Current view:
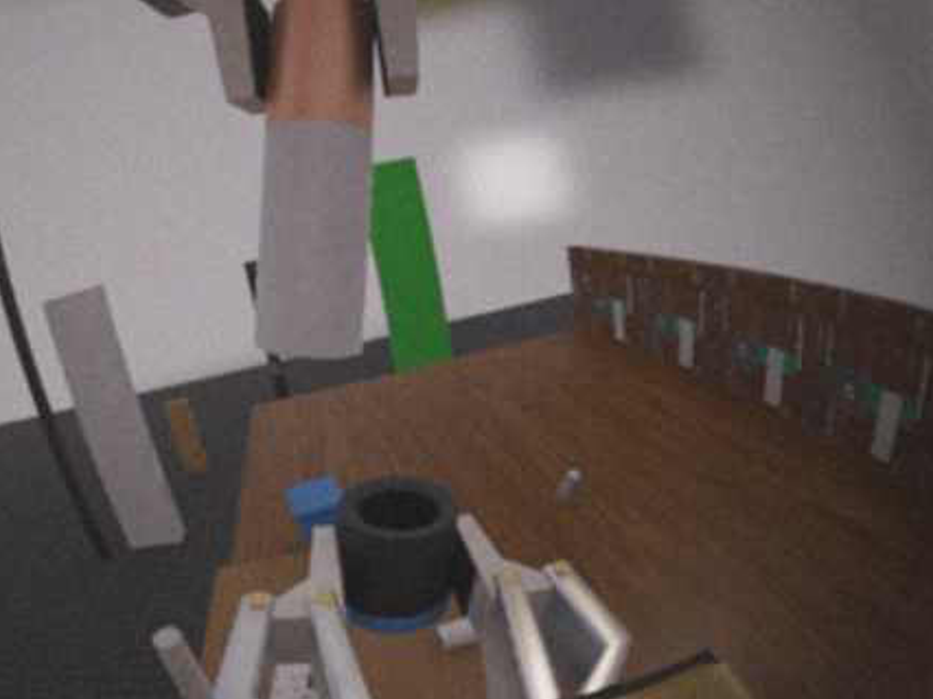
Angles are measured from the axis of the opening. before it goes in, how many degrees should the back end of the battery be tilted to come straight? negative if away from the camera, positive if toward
+5°

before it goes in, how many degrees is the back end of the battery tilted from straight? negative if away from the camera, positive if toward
-5°

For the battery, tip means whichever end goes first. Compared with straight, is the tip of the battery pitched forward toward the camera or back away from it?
The tip is pitched forward toward the camera.

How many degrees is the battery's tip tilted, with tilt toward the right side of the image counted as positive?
-5°

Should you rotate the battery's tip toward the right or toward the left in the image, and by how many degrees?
Toward the right, 5°

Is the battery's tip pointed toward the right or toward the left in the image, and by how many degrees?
Toward the left, 5°

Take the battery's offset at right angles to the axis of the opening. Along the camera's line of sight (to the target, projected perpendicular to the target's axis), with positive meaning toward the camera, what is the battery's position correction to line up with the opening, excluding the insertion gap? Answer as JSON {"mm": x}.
{"mm": -25}

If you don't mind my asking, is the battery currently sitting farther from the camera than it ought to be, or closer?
closer

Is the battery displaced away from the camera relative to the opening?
No

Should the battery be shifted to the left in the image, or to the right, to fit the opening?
It should be shifted to the right.

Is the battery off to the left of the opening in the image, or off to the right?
It's off to the left.

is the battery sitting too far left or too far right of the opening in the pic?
too far left
